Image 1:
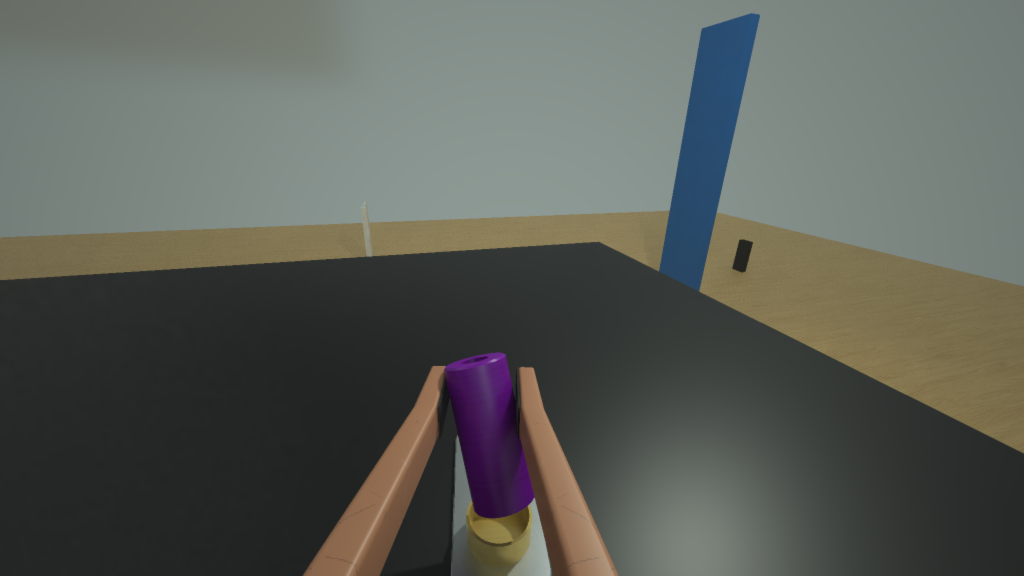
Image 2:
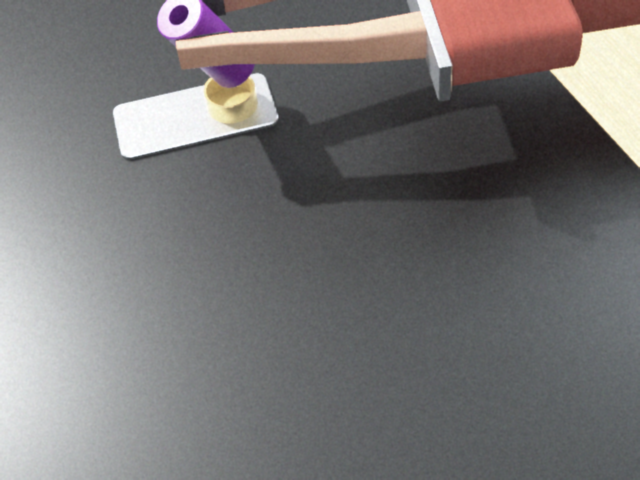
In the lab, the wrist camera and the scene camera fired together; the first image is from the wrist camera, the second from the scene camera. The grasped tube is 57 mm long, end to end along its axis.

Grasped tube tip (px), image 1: [504, 499]
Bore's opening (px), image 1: [499, 514]
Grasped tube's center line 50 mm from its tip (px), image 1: [478, 376]
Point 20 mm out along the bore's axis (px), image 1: [500, 478]
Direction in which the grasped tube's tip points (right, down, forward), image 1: [0.21, 0.98, -0.02]
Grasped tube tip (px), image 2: [233, 66]
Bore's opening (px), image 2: [229, 88]
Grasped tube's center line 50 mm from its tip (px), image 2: [185, 21]
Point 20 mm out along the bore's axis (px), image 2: [224, 61]
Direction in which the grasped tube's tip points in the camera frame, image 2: [0.40, 0.29, 0.87]
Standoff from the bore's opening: 14.0 mm
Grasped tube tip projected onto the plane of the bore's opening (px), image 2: [237, 85]
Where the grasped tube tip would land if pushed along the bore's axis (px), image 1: [503, 523]
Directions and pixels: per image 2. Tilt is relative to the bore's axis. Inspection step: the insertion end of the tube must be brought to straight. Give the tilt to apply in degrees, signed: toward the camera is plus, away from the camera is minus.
14°
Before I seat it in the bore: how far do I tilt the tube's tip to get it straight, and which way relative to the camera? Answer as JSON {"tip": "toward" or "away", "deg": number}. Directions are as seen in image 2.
{"tip": "toward", "deg": 14}
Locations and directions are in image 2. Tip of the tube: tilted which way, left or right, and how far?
23° to the right
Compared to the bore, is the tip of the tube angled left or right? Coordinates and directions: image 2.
Right.
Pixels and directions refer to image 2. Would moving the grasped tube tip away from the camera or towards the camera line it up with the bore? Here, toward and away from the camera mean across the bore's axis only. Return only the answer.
Towards
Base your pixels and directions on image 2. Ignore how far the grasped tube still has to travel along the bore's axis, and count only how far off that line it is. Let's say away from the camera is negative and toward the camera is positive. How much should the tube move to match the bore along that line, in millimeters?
+1.8 mm
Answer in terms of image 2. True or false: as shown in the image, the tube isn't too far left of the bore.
True
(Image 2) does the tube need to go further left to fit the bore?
yes
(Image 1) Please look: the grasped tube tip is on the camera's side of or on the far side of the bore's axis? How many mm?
Camera's side, 4.5 mm
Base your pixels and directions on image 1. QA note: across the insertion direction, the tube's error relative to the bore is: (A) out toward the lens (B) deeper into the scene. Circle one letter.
A
